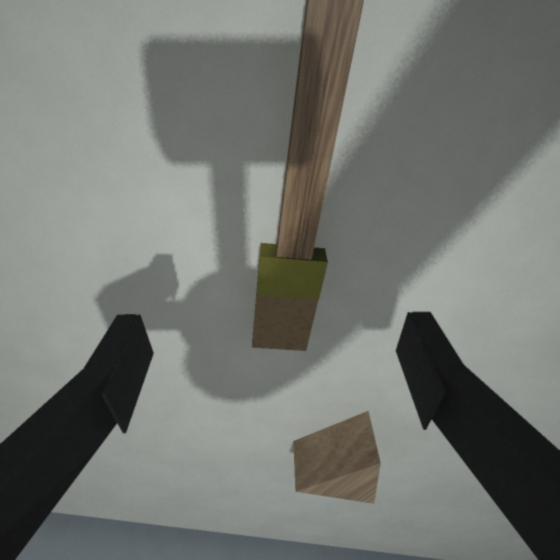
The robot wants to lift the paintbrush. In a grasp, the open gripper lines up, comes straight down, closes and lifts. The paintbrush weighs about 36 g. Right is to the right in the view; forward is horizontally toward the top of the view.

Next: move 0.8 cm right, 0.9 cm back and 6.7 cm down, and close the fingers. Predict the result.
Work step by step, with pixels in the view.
Open fingertips: (202, 253) and (376, 252)
Their height above the table: 0.3 cm
Way in: clear.
The fingers overlap it by 1.0 cm from their tips.
Width at the pads: 3.5 cm
Once gripped, the pads press on it head-on.
Weight: about 36 g
Center of mass: (295, 242), 0.8 cm horizontally from the middle of where it's gripped
The pads can hold that.
Answer: It's held firmly, and lifts cleanly.

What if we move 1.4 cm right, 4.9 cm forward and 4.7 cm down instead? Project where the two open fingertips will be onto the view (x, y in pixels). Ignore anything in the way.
(190, 155) and (430, 154)

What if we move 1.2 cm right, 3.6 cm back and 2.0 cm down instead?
(202, 354) and (396, 352)

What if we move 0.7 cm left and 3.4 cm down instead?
(153, 277) and (362, 275)

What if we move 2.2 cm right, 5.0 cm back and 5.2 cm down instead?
(233, 327) and (394, 325)
